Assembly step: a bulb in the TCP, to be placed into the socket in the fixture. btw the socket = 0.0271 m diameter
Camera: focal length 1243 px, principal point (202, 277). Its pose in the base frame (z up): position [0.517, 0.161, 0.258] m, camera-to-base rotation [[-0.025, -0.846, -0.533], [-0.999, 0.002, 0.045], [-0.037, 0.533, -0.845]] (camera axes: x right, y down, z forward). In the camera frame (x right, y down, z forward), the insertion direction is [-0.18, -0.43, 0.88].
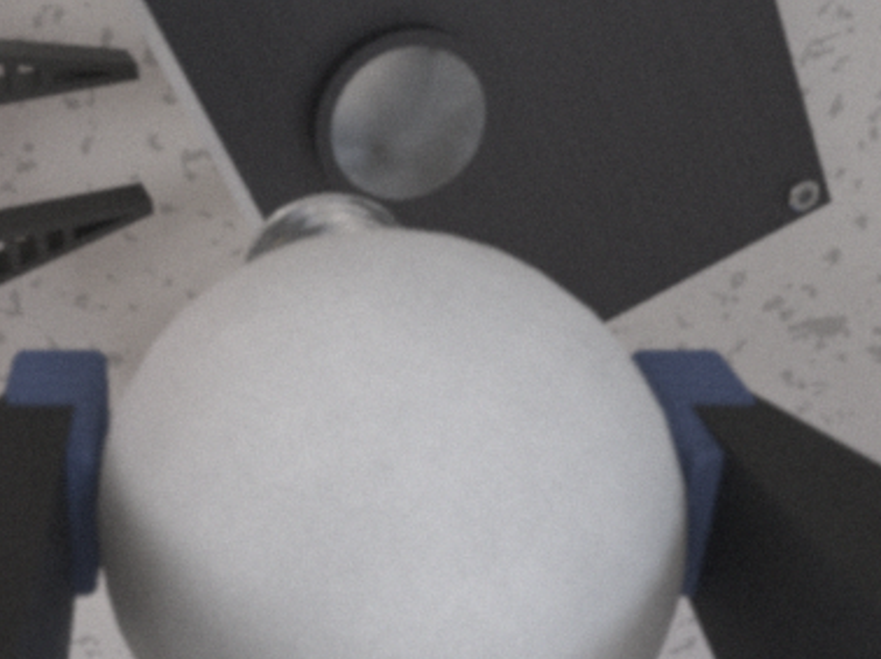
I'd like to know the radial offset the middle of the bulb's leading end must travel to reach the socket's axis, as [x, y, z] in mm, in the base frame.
[9.2, -22.1, -5.9]
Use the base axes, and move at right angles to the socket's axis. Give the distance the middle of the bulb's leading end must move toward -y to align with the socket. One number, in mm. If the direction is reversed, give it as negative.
22.1
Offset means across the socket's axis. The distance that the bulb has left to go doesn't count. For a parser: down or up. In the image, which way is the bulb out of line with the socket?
down
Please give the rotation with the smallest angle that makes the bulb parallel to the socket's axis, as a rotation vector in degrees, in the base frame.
[10, -1, -1]
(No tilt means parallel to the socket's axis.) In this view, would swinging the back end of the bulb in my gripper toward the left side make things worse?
Yes
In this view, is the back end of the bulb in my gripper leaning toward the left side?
Yes
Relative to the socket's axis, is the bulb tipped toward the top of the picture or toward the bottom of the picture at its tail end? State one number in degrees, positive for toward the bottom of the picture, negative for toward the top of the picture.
-1
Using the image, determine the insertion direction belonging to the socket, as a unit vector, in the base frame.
[-0.10, 0.22, -0.97]
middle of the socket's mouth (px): (409, 124)
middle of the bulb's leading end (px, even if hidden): (328, 270)
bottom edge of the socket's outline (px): (403, 198)
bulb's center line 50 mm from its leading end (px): (370, 458)
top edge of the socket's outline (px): (415, 46)
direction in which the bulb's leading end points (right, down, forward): [0.00, -0.42, 0.91]
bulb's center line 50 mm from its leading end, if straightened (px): (448, 460)
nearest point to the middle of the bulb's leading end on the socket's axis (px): (480, 195)
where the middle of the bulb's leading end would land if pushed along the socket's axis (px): (278, 189)
